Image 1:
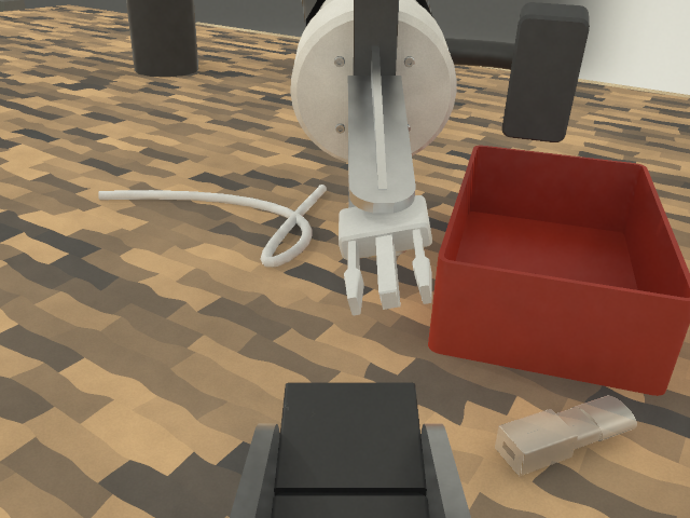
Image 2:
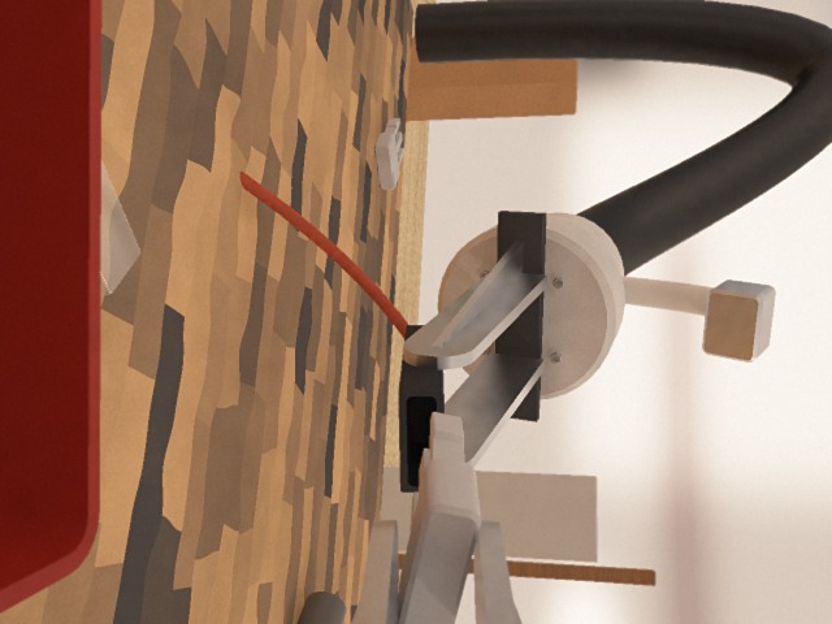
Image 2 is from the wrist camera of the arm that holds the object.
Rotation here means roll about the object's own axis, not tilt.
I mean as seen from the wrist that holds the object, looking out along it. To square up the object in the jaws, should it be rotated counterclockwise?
Yes
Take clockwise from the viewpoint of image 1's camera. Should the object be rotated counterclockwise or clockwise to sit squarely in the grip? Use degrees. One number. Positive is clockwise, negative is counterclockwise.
12
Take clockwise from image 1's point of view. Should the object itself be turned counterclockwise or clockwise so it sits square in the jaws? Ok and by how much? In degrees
Clockwise, 12°
